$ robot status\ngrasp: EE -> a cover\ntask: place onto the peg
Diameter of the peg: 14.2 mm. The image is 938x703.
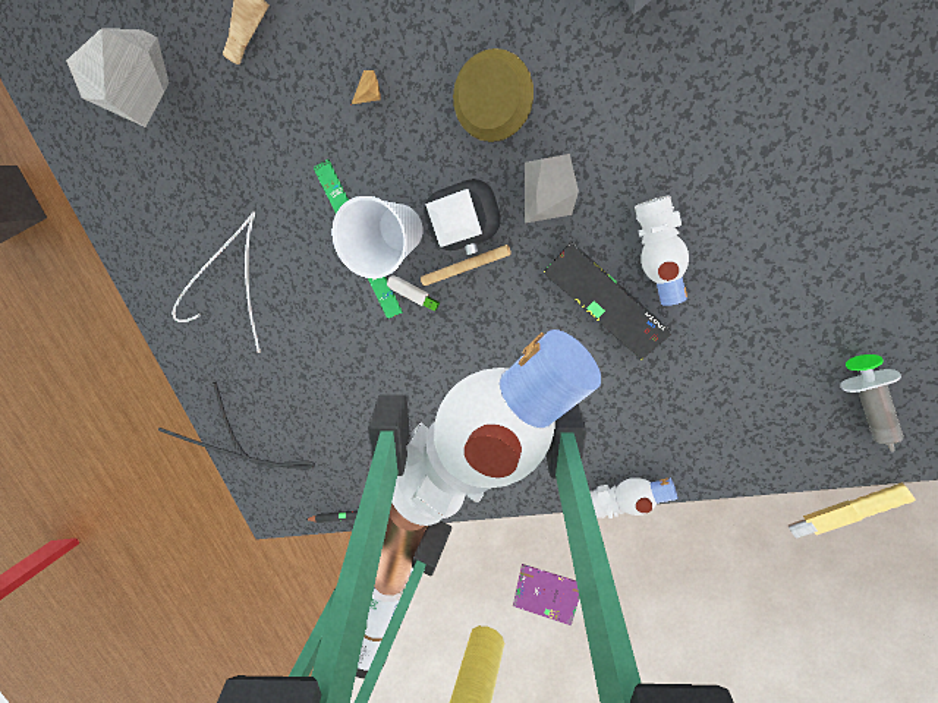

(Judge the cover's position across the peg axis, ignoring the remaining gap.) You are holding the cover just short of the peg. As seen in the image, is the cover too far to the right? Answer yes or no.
Yes
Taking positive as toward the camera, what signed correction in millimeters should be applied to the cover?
-2 mm
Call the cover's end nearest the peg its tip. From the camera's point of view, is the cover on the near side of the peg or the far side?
The near side.
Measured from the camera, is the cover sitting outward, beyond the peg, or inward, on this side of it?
Inward
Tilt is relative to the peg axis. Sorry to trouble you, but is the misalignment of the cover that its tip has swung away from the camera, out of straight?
Yes
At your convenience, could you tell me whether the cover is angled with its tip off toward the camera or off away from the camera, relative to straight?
Away
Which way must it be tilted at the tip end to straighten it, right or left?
right
